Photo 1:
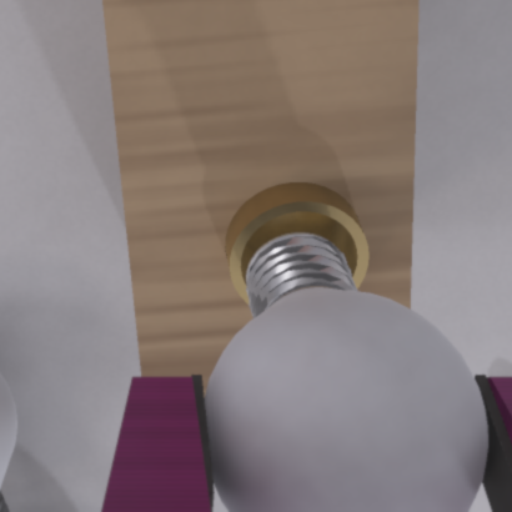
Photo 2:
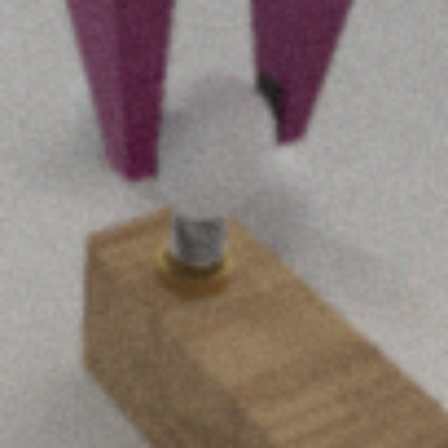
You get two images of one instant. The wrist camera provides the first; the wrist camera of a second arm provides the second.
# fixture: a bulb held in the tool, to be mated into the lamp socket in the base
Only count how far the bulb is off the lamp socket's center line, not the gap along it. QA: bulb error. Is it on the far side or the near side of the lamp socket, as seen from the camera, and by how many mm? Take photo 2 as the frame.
Far side, 0.7 mm

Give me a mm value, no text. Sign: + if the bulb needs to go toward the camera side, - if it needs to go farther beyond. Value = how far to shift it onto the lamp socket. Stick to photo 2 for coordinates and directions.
0.7

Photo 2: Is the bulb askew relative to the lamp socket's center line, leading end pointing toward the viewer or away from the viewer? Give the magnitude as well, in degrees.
0°
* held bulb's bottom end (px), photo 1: (295, 274)
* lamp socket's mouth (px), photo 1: (299, 262)
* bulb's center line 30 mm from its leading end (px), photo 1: (346, 448)
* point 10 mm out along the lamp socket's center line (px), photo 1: (313, 311)
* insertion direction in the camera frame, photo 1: [0.00, -0.47, 0.88]
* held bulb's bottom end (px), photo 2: (197, 249)
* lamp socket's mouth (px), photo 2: (194, 258)
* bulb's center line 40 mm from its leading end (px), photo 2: (214, 82)
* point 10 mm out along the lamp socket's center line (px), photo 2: (198, 219)
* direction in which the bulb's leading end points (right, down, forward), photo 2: [-0.05, 0.80, 0.60]
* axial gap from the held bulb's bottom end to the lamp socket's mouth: 1.8 mm
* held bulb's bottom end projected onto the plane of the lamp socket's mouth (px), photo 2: (196, 256)
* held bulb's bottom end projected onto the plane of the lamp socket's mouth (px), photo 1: (293, 265)
